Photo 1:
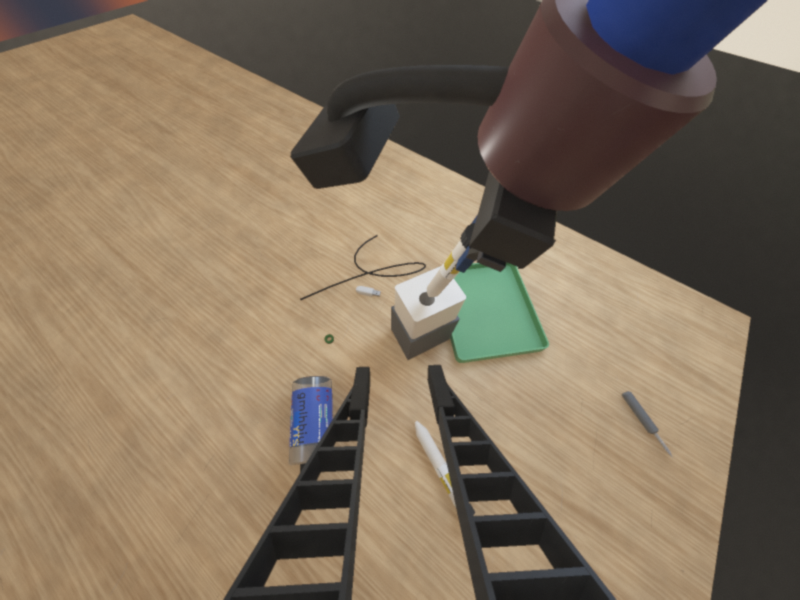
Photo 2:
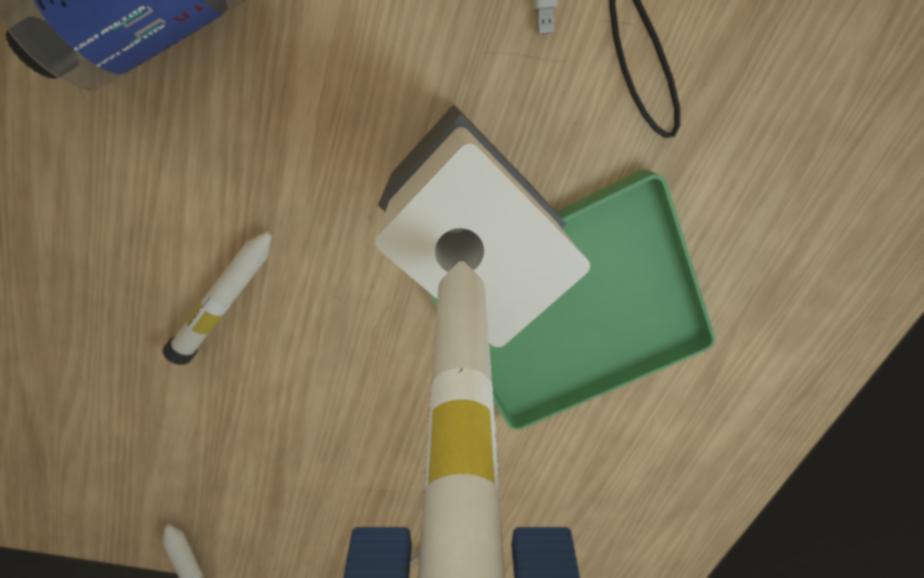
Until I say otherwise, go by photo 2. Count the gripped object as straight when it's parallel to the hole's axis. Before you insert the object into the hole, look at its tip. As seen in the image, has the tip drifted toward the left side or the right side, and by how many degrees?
The right side, 4.5 degrees
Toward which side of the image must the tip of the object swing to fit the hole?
Left
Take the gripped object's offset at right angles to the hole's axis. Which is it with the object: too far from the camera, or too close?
Too far from the camera, 2.1 mm.
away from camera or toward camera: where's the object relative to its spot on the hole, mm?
away from camera, 2.1 mm
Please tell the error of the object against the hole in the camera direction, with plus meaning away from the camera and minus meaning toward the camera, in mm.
+2.1 mm
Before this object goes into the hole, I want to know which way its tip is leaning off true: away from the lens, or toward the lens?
Toward the lens
